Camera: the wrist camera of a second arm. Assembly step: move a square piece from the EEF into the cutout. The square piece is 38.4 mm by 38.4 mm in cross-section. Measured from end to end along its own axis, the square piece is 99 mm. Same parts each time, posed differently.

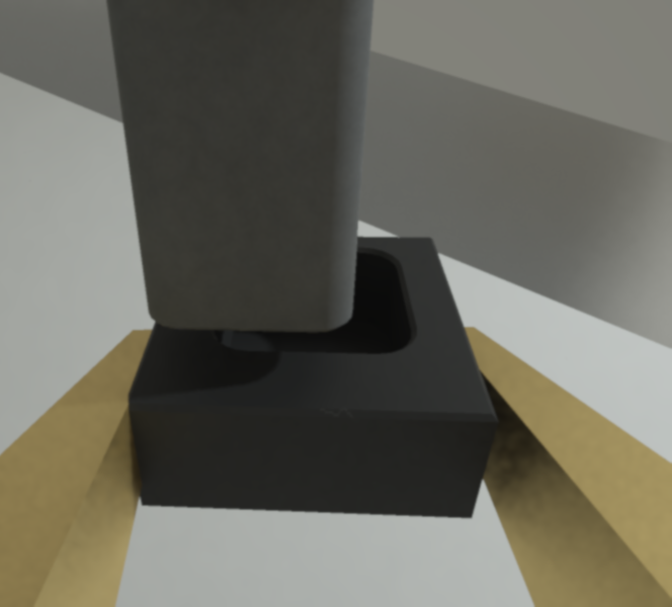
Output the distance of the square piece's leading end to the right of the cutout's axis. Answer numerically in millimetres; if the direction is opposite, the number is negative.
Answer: -12.3
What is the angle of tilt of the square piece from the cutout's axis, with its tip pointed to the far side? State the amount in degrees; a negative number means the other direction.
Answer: -3.0
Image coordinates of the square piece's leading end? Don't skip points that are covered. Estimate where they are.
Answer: [255, 282]
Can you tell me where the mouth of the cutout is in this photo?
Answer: [312, 292]

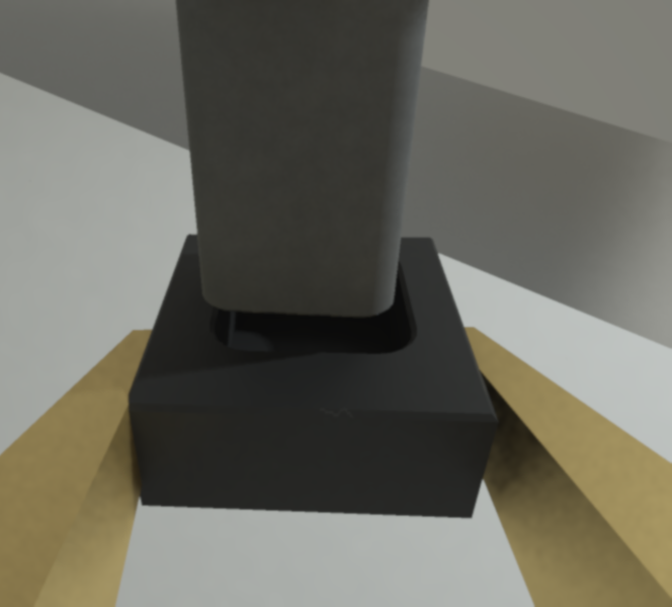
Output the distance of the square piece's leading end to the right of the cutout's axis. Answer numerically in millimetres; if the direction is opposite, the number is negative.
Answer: -2.7
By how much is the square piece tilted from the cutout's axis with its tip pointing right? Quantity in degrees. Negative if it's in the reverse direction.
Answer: 0.1
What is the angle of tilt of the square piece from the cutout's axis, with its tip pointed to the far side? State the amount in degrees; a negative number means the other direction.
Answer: 0.0
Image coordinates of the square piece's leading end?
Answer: [300, 267]
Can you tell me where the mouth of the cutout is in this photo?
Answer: [312, 292]

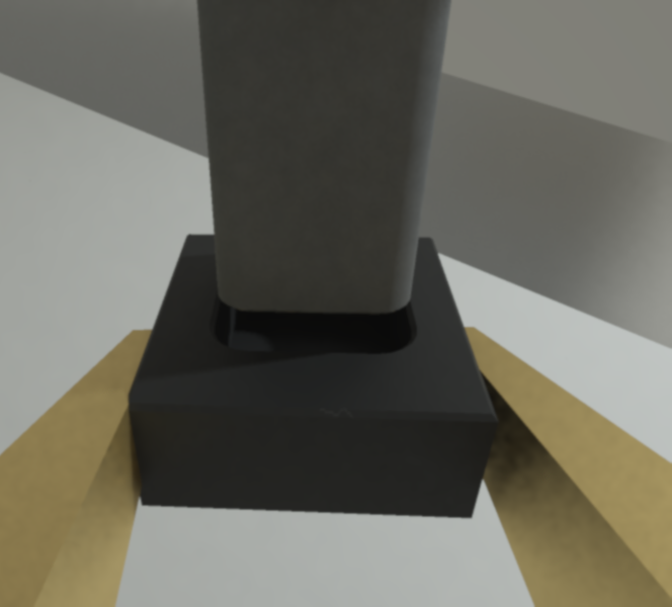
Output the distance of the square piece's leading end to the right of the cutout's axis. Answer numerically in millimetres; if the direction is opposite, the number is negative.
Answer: 0.0
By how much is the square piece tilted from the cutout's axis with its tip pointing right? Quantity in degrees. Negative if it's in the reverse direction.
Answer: 0.0
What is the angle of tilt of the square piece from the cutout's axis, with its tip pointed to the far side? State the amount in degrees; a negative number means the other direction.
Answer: 0.0
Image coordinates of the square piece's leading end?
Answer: [313, 265]
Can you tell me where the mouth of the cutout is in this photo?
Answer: [312, 292]

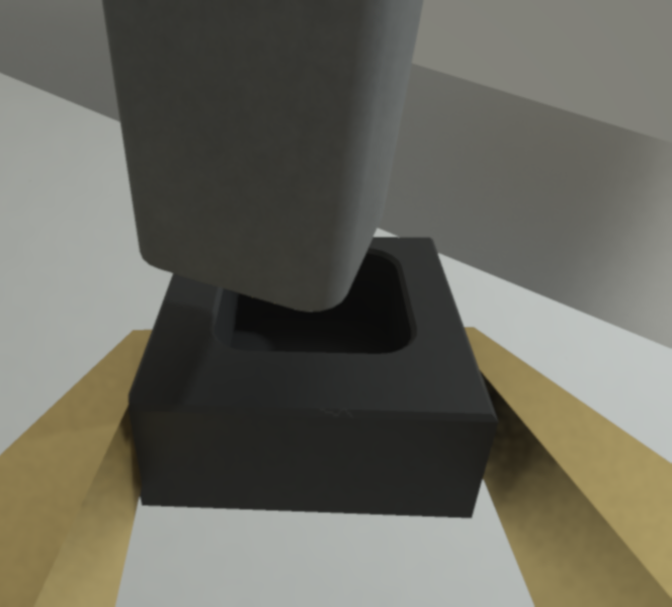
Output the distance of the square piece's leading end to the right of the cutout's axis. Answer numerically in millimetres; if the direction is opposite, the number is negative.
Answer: -9.3
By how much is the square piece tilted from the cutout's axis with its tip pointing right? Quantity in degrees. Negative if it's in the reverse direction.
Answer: -2.8
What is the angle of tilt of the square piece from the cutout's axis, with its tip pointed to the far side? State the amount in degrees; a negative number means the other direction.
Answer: 8.9
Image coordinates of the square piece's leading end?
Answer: [267, 231]
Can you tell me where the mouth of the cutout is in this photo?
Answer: [312, 292]

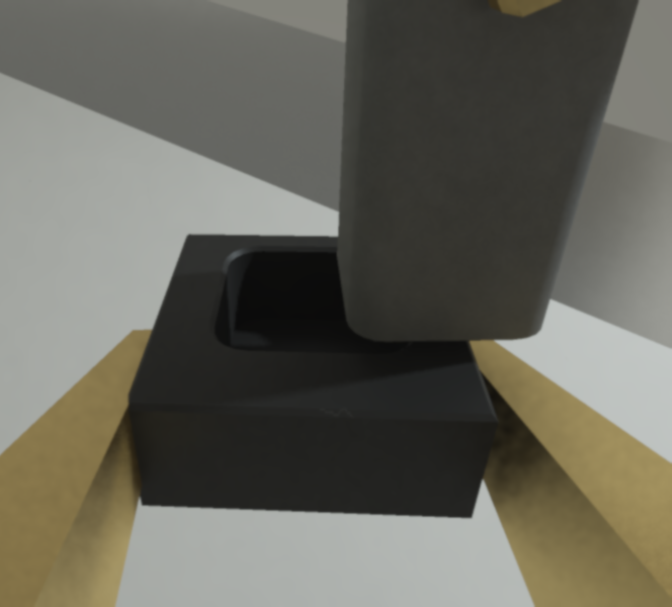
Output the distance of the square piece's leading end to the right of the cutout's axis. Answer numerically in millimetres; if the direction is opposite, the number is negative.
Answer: 25.5
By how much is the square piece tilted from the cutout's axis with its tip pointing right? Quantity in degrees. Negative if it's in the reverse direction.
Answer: 0.6
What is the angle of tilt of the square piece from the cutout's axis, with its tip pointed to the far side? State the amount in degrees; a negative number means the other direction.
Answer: 2.1
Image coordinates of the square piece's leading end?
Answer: [429, 288]
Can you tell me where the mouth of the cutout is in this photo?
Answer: [312, 292]

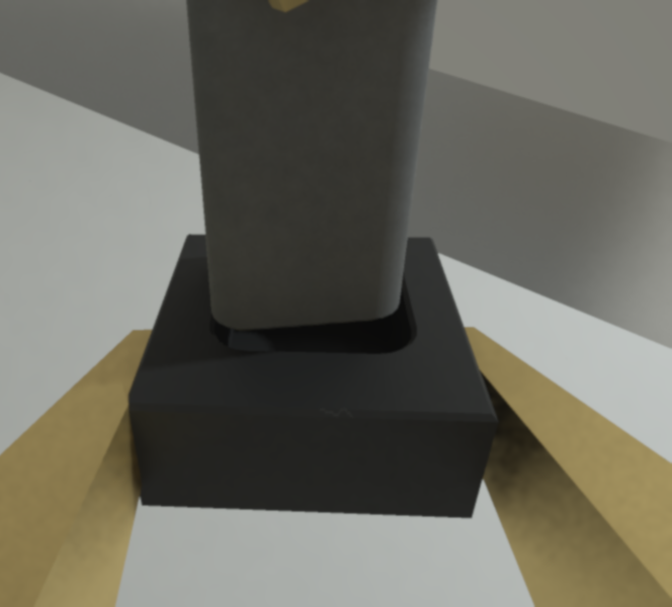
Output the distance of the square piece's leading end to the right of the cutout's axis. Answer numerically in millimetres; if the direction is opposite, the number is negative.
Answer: -3.6
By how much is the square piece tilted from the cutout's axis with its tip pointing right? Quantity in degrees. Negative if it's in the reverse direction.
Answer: 0.0
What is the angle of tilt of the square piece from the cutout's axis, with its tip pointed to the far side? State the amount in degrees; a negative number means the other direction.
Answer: 0.0
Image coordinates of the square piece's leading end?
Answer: [296, 277]
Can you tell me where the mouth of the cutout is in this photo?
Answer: [312, 292]

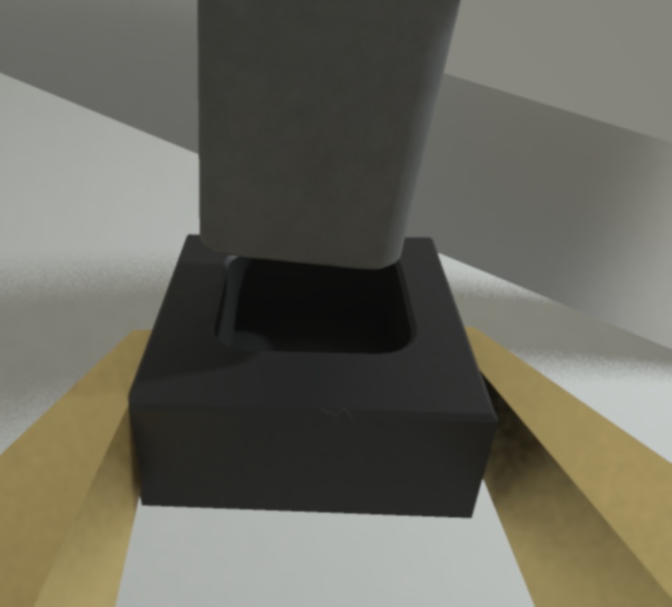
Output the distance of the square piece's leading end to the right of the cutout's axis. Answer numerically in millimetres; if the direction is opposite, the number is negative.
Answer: -2.6
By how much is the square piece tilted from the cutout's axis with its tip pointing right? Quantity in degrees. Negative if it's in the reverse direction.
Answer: -4.7
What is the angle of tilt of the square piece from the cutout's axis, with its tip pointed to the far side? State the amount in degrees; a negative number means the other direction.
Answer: 3.7
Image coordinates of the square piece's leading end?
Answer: [302, 214]
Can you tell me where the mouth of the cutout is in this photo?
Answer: [312, 292]

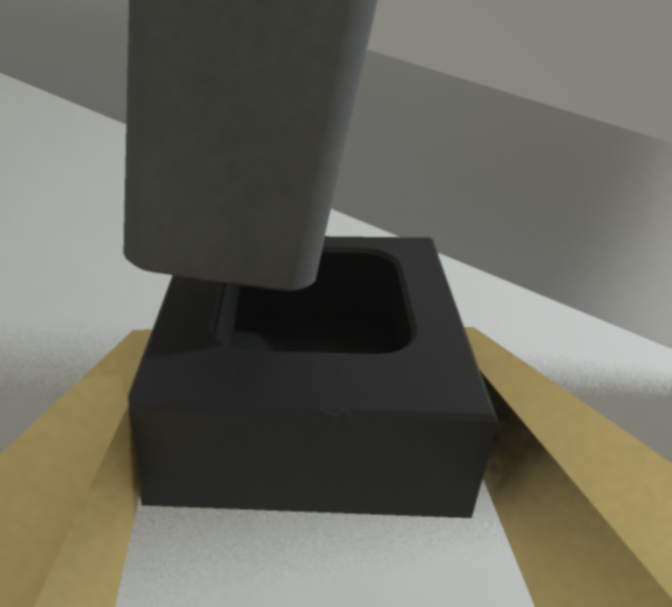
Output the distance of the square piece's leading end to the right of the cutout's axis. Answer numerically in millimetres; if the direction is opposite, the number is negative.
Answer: -19.0
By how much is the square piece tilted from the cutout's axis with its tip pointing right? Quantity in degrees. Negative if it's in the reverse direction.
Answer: -9.4
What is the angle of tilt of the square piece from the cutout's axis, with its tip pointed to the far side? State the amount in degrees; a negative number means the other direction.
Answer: -0.9
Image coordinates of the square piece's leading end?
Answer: [225, 239]
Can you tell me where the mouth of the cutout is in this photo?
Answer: [312, 292]
